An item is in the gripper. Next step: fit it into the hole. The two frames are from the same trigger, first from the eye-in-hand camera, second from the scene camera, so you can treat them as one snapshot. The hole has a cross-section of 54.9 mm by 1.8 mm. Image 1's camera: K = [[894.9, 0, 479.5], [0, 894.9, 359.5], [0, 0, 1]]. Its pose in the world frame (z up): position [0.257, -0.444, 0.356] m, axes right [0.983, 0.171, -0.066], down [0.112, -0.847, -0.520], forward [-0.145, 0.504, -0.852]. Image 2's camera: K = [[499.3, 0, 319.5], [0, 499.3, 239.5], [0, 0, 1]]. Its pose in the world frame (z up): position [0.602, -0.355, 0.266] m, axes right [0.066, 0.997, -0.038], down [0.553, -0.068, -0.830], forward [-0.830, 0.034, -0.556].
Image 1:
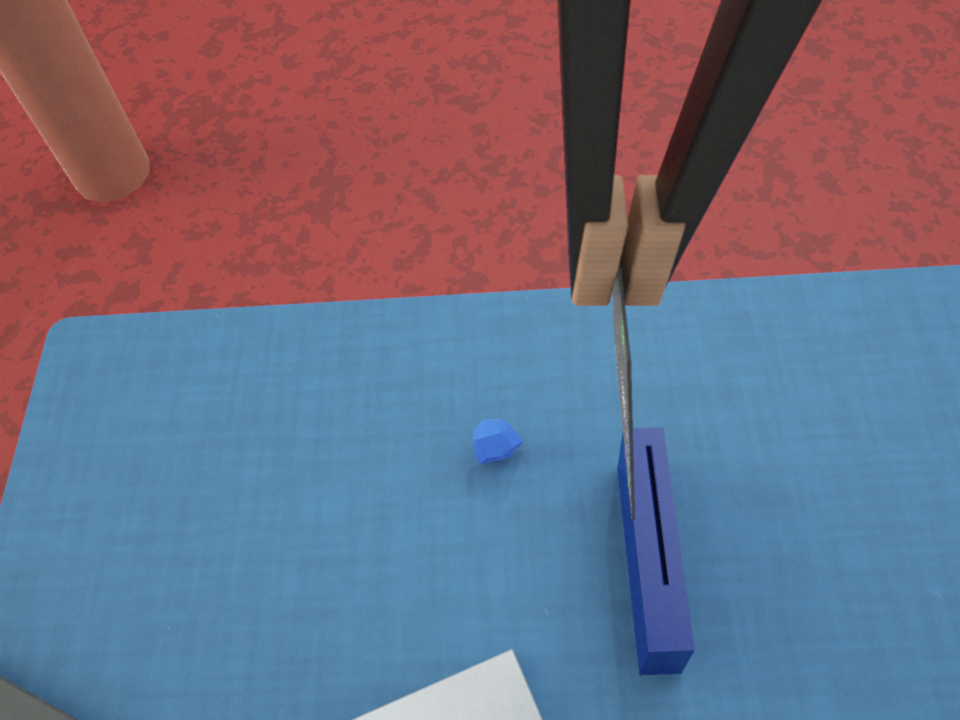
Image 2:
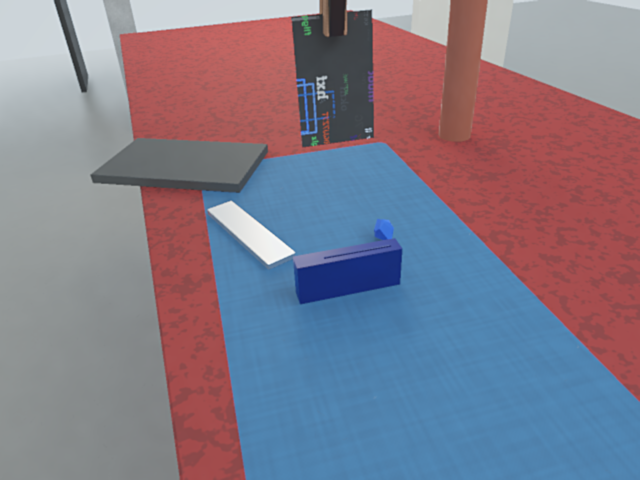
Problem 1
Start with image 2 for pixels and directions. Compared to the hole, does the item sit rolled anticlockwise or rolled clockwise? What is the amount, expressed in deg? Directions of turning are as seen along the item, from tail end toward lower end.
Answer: clockwise, 1 degree
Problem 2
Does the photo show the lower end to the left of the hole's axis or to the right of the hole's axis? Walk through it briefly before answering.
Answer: Lower end at (338, 142), hole at (357, 251)
Gap along the axis ≈ 85.8 mm
Pushed straight in, it lands at (340, 240)
Its miss has a component of 17.5 px to the left
Scale that way ≈ 1.24 px/mm
Offset = 17.5 / 1.24 = 14.1 mm
=> left
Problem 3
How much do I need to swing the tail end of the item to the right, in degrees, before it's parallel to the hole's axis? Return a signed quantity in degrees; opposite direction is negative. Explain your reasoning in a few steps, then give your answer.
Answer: Lower end at (338, 142)
50 mm back along its center line: (335, 70)
If it were straight, that would be at (337, 72)
The difference has a component of 2.3 px to the left
At about 1.49 px/mm, that's 2.3 / 1.49 = 1.5 mm
Its tail end leans asin(1.5 / 50) = 2° that way, so its lower end points to the right
=> 2
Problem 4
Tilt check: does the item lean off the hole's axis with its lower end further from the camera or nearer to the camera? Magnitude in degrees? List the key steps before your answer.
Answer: If it were straight, the item would be seen about 67° from end-on
It's seen about 72° from end-on
Its tail end leans 72 - 67 = 5° further from the camera, so its lower end points nearer to the camera
=> nearer, 5 degrees
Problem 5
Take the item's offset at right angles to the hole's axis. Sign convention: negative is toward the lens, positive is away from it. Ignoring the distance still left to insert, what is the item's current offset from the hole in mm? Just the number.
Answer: 15.7
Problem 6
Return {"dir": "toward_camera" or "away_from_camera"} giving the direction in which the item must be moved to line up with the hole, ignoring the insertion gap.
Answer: {"dir": "toward_camera"}
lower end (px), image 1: (624, 431)
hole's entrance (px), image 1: (657, 511)
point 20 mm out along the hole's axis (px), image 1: (663, 490)
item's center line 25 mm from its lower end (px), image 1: (622, 389)
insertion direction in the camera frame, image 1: [0.07, 0.52, 0.85]
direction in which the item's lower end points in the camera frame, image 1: [0.16, 0.51, 0.85]
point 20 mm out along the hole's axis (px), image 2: (358, 230)
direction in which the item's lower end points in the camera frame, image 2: [0.06, 0.87, 0.48]
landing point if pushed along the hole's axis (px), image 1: (608, 536)
